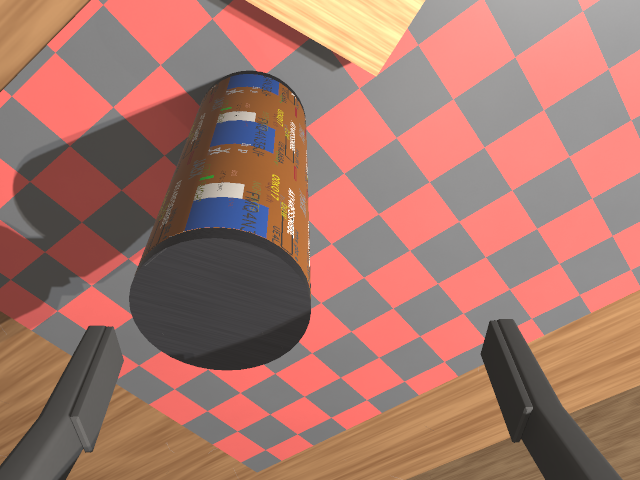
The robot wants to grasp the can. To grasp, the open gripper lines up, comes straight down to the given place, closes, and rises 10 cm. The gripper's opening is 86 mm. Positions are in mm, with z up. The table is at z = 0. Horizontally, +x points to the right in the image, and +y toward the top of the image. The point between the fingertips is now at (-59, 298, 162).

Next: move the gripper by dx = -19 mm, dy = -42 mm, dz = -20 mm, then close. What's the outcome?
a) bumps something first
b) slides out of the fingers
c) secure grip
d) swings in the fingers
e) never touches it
e
